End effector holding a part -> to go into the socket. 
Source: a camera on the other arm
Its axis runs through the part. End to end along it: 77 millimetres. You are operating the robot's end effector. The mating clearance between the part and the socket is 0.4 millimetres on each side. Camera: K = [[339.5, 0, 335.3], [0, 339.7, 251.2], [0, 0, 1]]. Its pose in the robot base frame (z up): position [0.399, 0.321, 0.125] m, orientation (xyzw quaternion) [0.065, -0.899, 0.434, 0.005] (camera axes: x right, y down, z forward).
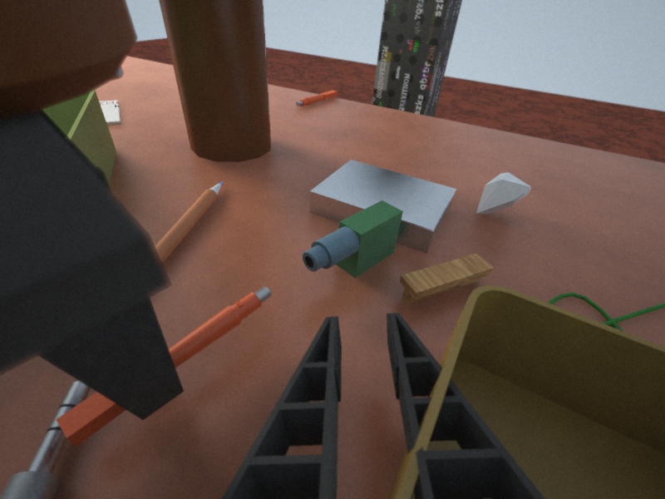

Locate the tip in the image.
[267, 291]

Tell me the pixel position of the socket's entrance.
[309, 261]

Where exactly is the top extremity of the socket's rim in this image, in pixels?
[305, 256]

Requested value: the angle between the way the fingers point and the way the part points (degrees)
87°

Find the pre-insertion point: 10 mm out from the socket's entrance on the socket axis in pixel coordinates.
[292, 271]

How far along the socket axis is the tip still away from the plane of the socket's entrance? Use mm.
24 mm

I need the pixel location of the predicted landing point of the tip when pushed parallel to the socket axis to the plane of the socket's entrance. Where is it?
[308, 267]

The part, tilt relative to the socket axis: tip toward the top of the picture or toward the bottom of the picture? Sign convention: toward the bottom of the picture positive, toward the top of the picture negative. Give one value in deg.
-5

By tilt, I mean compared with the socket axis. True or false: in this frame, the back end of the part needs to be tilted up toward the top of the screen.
True

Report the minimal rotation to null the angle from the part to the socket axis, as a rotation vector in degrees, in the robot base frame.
[1, -1, -6]

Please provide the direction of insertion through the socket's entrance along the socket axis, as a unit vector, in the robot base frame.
[-0.63, -0.78, 0.00]

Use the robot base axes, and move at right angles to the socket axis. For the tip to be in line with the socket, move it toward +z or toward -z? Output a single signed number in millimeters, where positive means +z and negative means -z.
+4

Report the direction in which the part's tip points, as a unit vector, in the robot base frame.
[-0.55, -0.84, 0.02]

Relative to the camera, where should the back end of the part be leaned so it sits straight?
Away from the camera

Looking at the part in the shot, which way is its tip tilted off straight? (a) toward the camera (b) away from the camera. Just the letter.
b

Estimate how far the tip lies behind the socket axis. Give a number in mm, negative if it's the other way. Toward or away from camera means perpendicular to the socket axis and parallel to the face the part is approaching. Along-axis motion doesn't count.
+3
